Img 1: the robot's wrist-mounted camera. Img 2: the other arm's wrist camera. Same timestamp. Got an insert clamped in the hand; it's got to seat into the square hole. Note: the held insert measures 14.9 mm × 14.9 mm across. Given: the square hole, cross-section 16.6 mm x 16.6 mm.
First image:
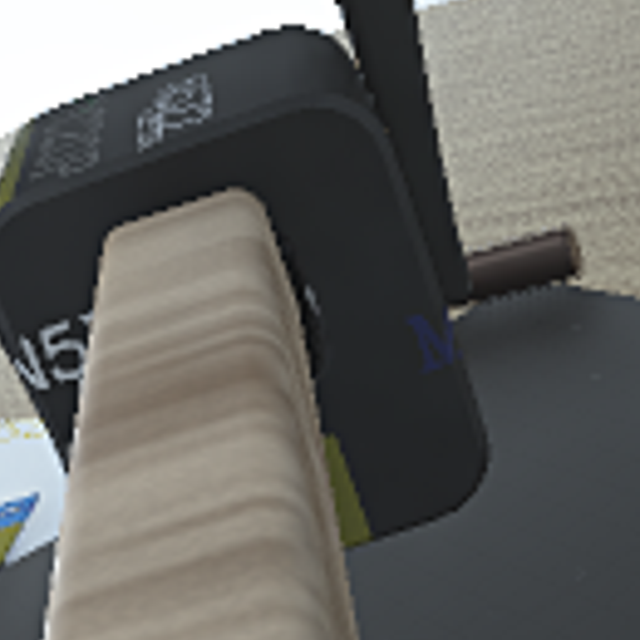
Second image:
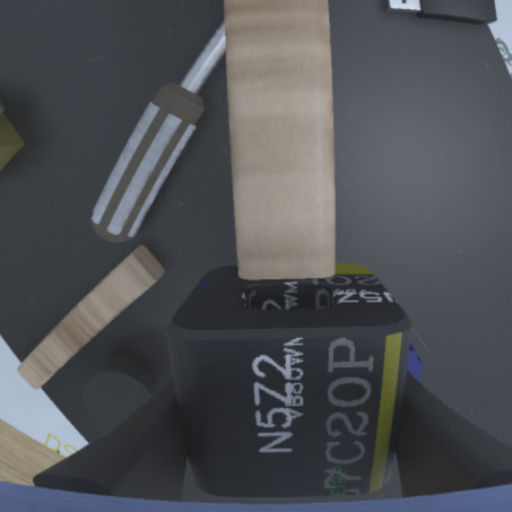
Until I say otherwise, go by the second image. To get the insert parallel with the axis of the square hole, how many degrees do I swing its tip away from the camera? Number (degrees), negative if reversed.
-2
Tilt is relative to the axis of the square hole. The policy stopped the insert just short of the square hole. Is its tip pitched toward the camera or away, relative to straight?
Its tip is pitched away from the camera.
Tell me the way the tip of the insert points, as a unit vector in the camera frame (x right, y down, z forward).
[0.04, 0.90, 0.43]
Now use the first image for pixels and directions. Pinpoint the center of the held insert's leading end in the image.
(201, 284)
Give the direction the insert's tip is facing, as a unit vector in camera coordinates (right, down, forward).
[-0.01, -0.46, 0.89]
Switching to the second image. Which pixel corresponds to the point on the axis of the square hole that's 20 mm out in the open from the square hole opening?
(286, 185)
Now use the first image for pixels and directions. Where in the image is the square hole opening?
(224, 326)
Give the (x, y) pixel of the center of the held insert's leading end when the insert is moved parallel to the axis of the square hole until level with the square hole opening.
(200, 259)
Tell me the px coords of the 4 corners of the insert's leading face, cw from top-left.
(94, 235), (254, 181), (306, 333), (150, 383)
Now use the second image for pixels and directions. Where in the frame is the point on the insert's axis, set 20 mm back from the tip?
(282, 142)
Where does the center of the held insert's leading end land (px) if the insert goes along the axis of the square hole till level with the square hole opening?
(288, 305)
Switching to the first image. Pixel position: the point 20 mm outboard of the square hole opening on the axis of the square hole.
(231, 411)
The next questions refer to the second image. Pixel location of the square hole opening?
(289, 293)
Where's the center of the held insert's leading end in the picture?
(287, 265)
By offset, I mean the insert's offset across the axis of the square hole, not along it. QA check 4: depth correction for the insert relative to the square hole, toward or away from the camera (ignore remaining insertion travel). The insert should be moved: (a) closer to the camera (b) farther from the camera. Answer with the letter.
b
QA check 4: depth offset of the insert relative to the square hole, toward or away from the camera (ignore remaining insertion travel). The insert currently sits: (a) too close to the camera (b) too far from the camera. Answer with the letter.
a
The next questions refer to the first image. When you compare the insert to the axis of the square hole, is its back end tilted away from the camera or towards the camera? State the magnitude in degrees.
2° towards
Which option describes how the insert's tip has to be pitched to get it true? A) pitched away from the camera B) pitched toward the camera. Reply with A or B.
B
